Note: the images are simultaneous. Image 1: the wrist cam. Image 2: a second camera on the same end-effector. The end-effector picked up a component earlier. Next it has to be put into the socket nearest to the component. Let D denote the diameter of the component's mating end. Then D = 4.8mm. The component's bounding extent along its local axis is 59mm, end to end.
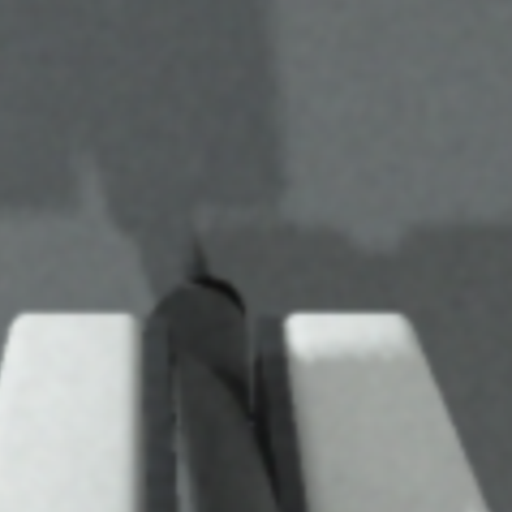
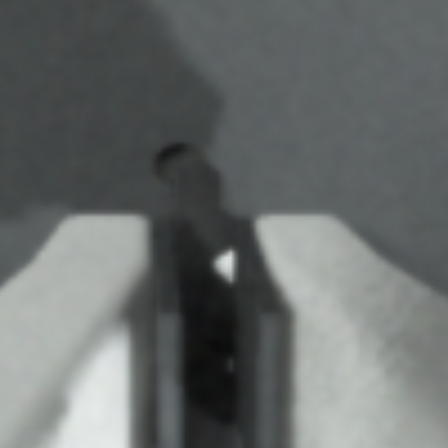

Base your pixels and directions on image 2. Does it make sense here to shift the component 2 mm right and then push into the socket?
Not yet. That move goes the wrong way. Shift the component 2 mm left. Then push it straight in.
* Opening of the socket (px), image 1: (209, 312)
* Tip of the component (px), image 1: (190, 313)
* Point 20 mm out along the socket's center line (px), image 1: (227, 384)
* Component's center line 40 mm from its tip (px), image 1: (229, 478)
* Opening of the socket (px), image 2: (180, 167)
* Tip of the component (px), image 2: (197, 179)
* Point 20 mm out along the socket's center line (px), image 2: (185, 296)
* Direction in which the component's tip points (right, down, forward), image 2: [0.01, -0.58, 0.81]
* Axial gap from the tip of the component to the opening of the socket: 2 mm
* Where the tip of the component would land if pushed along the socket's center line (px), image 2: (197, 169)
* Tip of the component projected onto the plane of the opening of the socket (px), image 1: (189, 308)
